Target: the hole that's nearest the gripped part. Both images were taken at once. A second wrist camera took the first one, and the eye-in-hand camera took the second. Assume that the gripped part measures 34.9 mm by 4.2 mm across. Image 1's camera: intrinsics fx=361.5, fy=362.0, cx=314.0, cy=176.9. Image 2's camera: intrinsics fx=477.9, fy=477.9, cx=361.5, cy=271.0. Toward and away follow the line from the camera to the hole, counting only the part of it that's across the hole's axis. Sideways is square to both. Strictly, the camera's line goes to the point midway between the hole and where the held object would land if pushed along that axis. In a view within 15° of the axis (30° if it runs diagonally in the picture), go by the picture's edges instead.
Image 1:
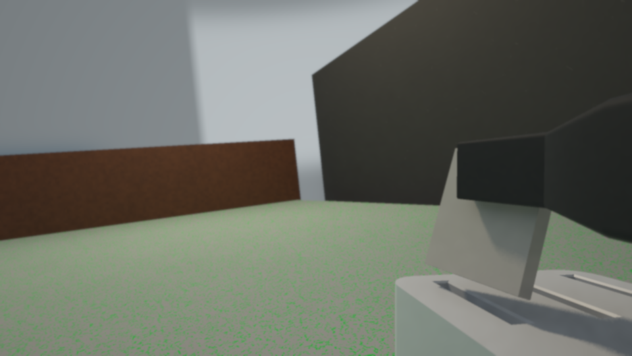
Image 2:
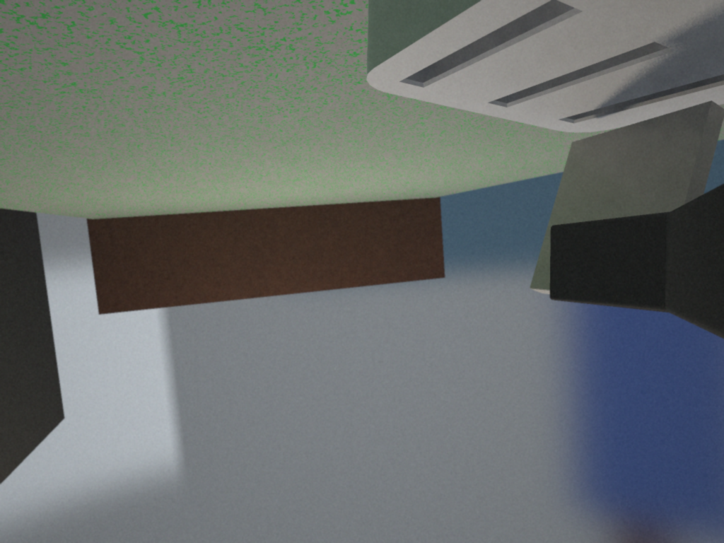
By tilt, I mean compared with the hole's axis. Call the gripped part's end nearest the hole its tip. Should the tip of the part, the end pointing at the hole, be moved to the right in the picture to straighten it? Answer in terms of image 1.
Yes
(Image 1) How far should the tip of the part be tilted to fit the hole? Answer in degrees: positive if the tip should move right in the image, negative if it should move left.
+13°
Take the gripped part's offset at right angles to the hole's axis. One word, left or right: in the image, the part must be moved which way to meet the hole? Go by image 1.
right
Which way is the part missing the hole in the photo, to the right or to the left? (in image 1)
It's missing it to the left.
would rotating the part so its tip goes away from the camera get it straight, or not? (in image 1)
yes
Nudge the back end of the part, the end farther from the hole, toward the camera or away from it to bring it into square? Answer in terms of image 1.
Toward the camera
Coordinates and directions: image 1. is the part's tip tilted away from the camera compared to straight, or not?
no
